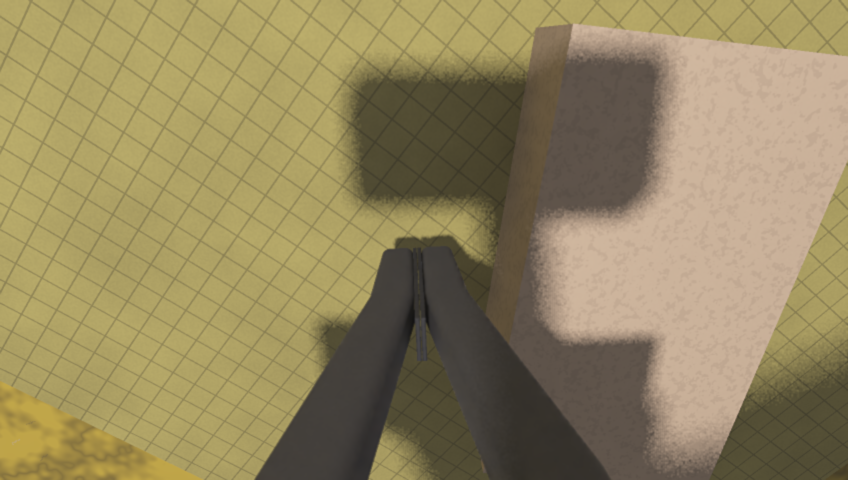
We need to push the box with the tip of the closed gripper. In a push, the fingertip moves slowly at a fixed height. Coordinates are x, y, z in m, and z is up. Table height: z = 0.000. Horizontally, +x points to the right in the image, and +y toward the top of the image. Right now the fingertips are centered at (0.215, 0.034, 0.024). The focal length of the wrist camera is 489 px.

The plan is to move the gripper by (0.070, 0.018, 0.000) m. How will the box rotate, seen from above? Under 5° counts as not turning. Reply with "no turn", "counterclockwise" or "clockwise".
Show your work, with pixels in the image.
The push goes from (417, 264) to (662, 204).
In the image, it goes mostly right.
The center of mass is at (627, 273). Projected to the push's height, it's at (636, 282).
The push's line passes above the center of mass.
Pushing right, above the center of mass, turns it clockwise.
Answer: clockwise
